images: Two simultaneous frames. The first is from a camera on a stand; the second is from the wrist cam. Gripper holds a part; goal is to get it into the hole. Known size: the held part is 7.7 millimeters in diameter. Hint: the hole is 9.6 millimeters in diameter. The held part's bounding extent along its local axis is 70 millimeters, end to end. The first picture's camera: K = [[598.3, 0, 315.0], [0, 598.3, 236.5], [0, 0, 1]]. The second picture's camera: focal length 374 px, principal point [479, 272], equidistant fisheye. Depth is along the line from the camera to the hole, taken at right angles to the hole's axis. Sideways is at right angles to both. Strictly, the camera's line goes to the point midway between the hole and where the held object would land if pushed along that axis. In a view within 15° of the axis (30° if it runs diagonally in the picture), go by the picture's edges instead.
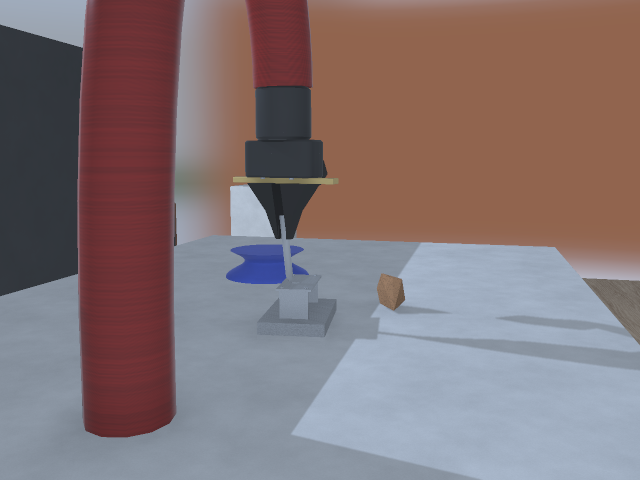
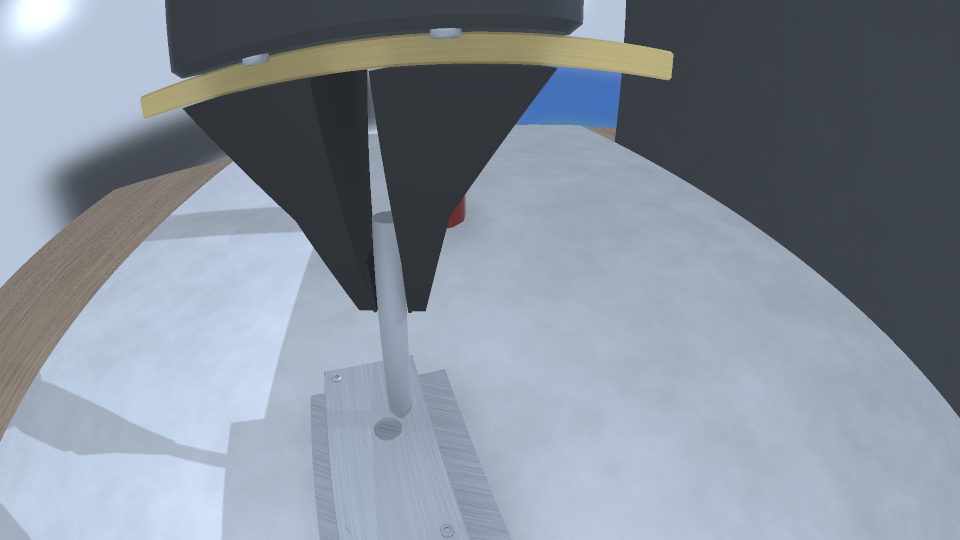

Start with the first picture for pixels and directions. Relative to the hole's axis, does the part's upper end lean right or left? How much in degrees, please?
6° left

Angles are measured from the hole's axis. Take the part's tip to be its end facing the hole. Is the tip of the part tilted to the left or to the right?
The tip is tilted to the right.

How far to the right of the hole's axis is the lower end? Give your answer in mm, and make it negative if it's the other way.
-6

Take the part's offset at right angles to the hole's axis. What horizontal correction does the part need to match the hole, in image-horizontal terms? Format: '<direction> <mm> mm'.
right 6 mm

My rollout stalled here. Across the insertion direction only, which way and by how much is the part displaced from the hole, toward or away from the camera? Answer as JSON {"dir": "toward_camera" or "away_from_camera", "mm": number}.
{"dir": "toward_camera", "mm": 1}

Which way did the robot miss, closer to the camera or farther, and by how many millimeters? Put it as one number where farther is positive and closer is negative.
-1 mm

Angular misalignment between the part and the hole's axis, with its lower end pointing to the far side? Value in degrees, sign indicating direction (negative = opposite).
1
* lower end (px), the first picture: [290, 280]
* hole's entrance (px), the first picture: [295, 282]
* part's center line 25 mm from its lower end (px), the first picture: [287, 257]
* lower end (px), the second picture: [401, 414]
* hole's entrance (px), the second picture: [387, 427]
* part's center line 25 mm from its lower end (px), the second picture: [396, 362]
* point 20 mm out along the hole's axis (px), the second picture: [376, 392]
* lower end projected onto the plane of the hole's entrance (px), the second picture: [402, 419]
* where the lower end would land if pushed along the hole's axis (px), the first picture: [290, 283]

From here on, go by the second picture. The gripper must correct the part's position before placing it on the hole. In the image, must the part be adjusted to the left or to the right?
To the left

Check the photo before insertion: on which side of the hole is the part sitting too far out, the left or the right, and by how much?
The right, 6 mm
